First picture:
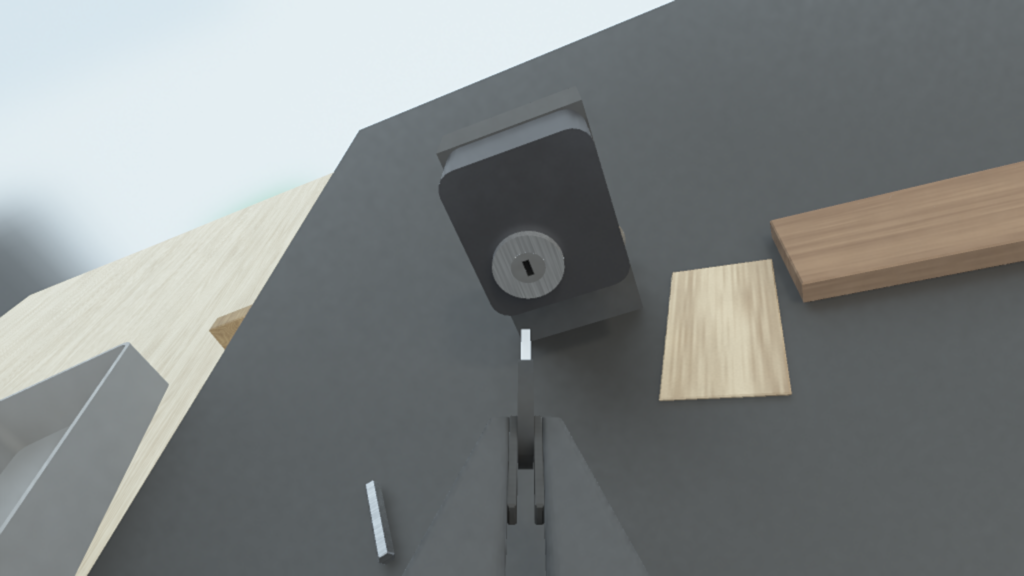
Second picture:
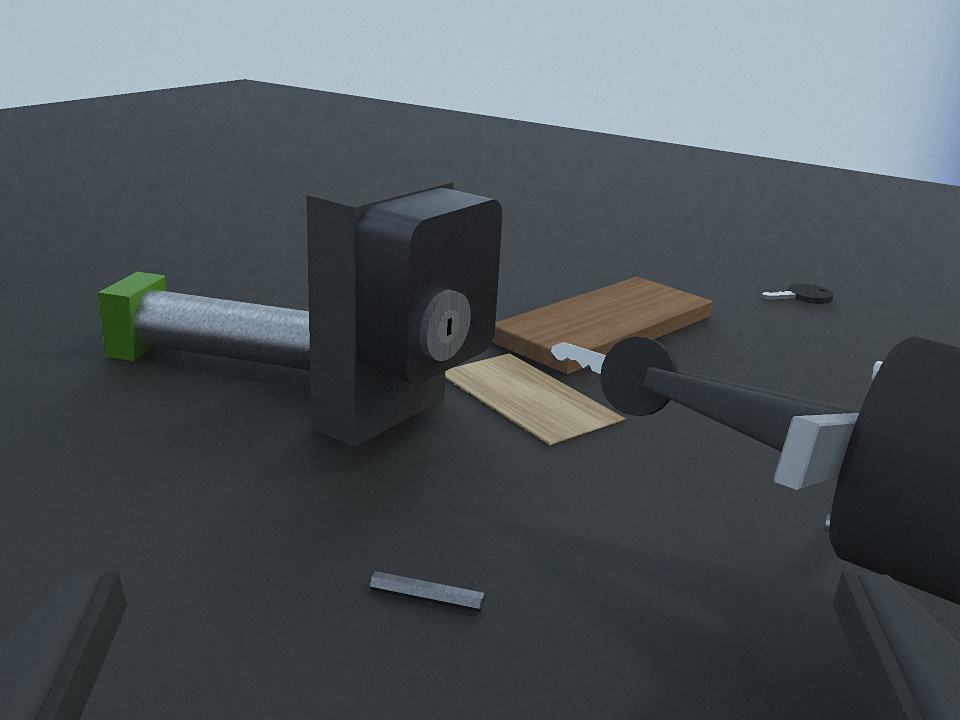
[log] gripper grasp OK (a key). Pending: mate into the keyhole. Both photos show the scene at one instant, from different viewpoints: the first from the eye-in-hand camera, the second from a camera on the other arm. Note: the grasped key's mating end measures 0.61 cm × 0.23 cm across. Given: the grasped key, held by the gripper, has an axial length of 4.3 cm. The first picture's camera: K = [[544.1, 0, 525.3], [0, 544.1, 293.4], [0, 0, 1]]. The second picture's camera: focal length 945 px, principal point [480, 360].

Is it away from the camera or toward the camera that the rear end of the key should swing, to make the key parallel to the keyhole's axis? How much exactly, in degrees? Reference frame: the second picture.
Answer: Away, 1°

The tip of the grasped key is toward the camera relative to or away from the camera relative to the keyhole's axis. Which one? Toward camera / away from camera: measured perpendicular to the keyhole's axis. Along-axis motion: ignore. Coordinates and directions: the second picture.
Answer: Toward

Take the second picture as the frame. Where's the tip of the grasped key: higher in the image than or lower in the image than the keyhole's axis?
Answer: Higher

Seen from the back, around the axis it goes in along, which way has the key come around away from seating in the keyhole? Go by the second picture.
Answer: Clockwise

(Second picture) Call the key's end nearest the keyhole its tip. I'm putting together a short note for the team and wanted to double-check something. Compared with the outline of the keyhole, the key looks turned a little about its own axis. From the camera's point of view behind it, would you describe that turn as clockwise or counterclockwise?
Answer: Clockwise
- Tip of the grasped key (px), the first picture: [525, 332]
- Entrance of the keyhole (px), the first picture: [528, 268]
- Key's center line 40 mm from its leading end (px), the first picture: [525, 444]
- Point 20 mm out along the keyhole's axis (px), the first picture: [529, 299]
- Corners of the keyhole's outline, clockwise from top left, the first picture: [521, 261], [528, 259], [534, 274], [527, 276]
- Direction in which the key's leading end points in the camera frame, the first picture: [0.00, -0.53, 0.85]
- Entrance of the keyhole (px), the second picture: [449, 326]
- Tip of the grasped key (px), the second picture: [553, 349]
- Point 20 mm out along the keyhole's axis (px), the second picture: [496, 342]
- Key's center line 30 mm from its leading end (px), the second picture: [635, 375]
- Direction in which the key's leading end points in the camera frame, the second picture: [-0.80, -0.28, 0.53]
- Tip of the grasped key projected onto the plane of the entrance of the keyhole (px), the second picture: [449, 315]
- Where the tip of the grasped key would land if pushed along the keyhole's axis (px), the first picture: [523, 258]
